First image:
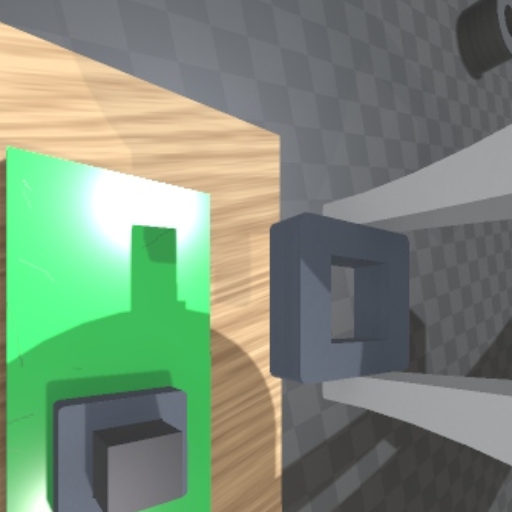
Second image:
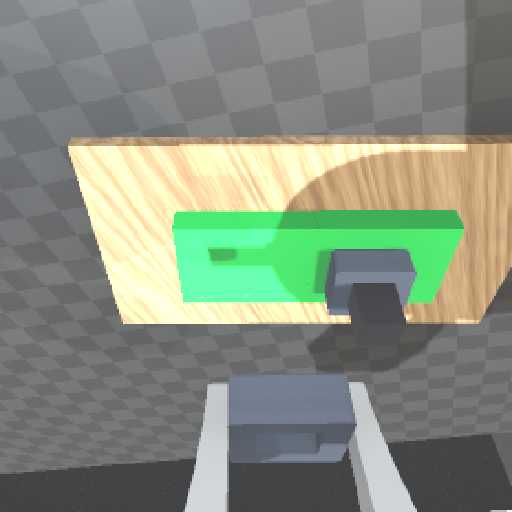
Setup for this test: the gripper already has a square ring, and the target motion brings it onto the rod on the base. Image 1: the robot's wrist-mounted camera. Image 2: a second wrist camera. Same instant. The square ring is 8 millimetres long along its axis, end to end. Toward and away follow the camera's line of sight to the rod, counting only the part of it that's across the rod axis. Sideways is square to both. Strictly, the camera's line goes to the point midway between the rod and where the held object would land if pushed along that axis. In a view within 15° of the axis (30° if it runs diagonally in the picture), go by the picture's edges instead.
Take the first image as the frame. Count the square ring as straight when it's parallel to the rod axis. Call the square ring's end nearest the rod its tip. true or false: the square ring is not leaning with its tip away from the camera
false
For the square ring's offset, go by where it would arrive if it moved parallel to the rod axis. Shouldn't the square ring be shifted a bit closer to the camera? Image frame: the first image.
Yes
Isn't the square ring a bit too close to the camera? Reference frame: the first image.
No
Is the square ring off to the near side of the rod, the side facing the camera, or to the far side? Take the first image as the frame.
far
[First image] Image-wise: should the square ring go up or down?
Down
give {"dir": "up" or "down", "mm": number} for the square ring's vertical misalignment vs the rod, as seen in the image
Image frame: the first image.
{"dir": "up", "mm": 35.9}
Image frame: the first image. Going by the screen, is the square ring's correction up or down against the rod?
The correction is down on the screen.
